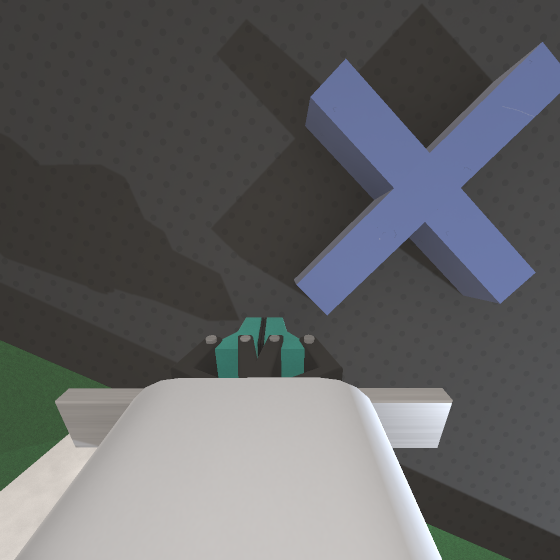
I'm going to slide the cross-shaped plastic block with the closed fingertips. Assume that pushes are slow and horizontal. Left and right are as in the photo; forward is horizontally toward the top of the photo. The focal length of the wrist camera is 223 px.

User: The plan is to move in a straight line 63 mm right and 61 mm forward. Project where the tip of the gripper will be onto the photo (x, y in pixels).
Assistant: [383, 225]

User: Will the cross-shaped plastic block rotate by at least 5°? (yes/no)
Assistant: no

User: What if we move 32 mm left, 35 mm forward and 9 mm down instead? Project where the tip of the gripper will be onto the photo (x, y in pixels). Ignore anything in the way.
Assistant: [210, 272]

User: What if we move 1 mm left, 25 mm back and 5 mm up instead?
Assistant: [262, 382]
